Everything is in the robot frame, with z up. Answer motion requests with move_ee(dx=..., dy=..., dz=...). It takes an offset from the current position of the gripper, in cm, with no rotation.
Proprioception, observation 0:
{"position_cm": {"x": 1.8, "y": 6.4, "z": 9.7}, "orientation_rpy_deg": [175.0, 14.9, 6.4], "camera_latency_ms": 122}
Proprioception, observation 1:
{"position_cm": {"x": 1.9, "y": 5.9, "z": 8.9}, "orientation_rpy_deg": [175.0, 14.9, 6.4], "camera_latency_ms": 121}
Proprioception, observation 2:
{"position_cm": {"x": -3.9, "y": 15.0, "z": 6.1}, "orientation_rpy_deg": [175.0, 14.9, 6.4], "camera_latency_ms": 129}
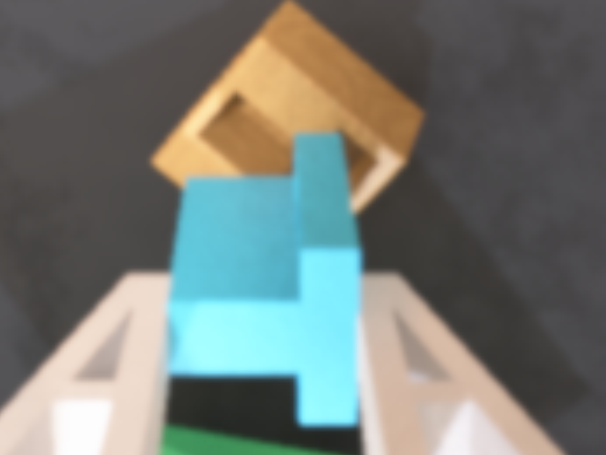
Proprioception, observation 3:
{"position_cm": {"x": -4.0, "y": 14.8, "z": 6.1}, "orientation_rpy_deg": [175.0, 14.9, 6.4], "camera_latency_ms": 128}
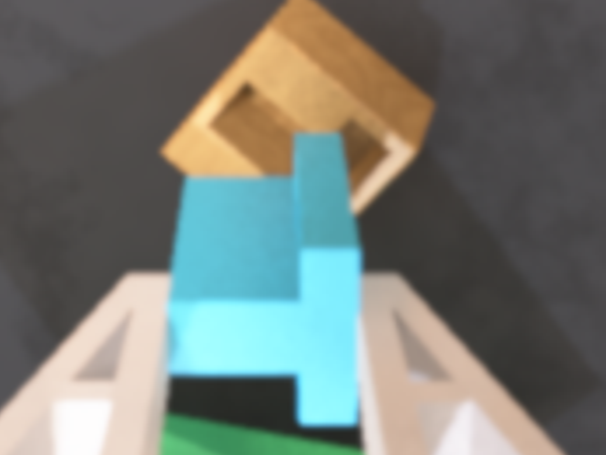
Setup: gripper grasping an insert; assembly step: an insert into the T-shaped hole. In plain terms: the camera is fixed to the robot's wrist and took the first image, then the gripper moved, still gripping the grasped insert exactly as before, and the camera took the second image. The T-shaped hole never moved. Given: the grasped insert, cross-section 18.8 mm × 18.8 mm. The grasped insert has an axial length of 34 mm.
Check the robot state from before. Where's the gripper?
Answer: {"x": -4.0, "y": 14.8, "z": 6.1}
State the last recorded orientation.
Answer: [175.0, 14.9, 6.4]
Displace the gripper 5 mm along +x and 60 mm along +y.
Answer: move_ee(dx=0.5, dy=6.0, dz=0.0)
